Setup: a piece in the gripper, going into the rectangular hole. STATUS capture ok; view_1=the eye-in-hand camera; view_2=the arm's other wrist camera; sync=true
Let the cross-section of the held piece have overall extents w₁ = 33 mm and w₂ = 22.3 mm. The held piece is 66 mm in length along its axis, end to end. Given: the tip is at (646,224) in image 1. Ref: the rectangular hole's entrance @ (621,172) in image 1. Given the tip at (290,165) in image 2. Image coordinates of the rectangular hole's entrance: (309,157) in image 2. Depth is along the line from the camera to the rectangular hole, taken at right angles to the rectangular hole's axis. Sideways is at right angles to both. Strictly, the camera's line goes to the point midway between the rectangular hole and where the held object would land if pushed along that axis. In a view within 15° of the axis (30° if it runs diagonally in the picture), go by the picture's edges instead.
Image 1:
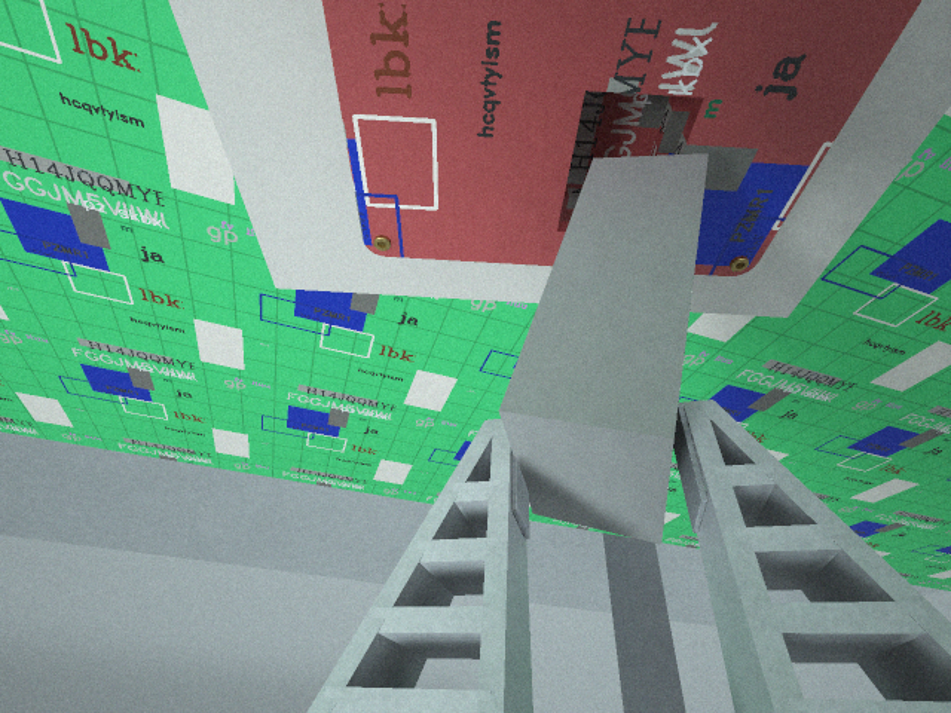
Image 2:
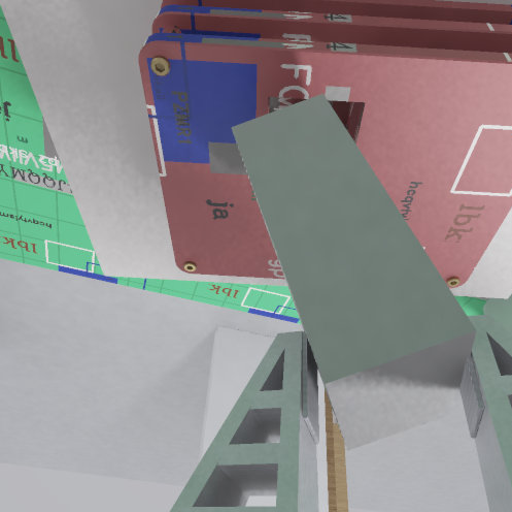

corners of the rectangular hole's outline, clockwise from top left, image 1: (585,90), (704,97), (650,236), (556,231)
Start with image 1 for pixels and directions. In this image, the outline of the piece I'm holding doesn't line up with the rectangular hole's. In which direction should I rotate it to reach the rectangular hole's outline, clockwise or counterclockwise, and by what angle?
Clockwise, 16°.
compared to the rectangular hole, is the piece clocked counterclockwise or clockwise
counterclockwise
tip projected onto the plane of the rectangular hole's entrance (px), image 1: (638,195)
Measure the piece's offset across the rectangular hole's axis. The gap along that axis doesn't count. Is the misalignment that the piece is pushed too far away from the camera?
Yes
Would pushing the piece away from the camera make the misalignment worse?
Yes
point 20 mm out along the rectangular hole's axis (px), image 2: (310,206)
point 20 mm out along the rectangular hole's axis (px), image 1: (635,225)
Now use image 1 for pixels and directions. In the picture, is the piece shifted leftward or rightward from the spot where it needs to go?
It's shifted rightward.
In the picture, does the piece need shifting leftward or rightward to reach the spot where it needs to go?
It needs shifting leftward.
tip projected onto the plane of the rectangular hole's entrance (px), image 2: (291,138)
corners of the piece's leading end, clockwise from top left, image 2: (231,127), (323,93), (339,196), (265,223)
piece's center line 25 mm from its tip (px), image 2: (322,232)
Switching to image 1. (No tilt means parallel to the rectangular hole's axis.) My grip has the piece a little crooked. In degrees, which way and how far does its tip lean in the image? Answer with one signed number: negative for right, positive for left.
-16°
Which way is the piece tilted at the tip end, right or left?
Right
